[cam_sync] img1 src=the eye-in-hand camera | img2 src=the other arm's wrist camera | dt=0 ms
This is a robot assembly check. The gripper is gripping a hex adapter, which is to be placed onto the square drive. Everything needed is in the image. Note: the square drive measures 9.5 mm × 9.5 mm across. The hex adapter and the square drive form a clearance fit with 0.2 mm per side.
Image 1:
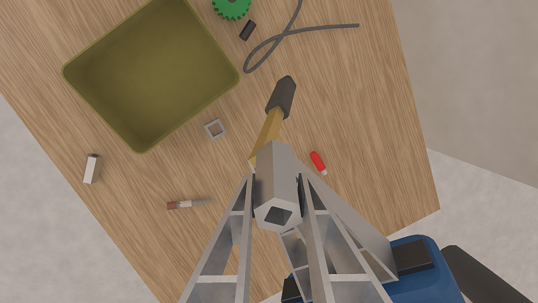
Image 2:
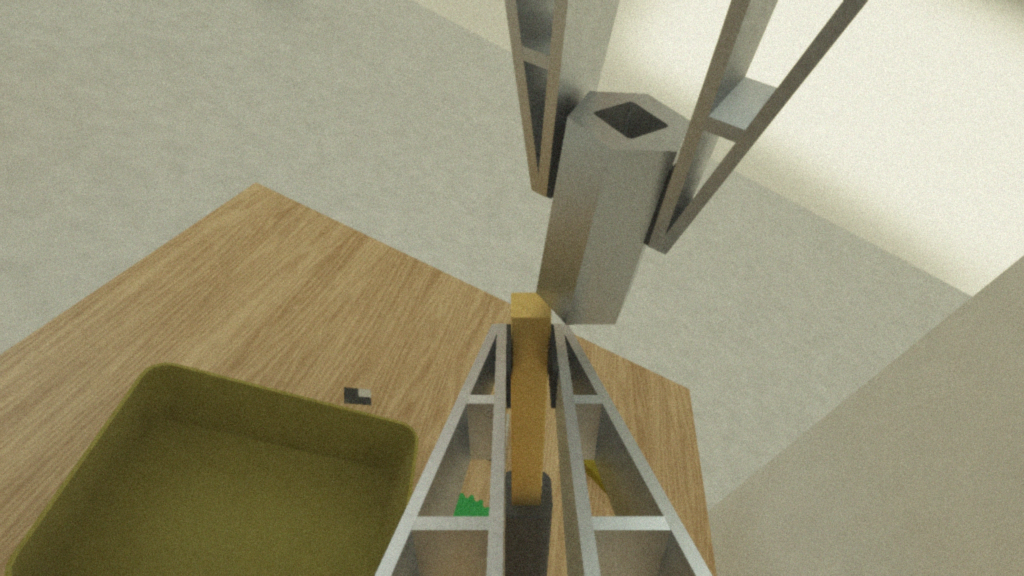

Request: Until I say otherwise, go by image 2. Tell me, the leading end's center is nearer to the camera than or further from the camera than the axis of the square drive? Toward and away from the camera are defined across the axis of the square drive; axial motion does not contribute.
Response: further

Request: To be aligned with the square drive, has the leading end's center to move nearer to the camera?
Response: yes

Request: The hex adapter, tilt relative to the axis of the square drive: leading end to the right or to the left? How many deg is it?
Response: 6° left

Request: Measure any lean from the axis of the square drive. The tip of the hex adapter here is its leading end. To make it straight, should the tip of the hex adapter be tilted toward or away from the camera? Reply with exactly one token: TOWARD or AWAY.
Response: TOWARD

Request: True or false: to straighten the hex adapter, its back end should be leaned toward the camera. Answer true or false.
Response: false

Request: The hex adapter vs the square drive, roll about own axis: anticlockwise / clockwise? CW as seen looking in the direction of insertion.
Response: anticlockwise

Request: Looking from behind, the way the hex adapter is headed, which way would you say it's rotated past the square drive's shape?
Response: Counterclockwise.

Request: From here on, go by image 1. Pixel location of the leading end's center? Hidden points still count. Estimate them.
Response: [275, 156]

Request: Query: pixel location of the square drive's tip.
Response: [259, 162]

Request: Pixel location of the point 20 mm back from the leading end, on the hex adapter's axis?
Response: [276, 178]

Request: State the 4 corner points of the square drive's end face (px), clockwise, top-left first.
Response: [248, 159], [261, 152], [270, 165], [257, 171]

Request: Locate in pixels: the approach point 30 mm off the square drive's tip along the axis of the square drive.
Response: [248, 193]

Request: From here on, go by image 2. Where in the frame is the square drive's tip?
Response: [530, 304]

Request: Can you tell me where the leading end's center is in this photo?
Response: [583, 293]

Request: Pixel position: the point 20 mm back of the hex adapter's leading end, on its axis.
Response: [600, 228]

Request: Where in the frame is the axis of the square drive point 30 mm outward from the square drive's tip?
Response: [533, 191]

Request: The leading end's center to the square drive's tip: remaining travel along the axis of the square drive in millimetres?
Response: 3 mm

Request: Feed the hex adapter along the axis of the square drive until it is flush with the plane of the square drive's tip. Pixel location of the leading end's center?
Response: [581, 303]

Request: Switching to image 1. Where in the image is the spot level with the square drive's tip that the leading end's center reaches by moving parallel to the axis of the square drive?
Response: [276, 153]

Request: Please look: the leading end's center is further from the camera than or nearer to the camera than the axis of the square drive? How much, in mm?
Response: 9 mm nearer
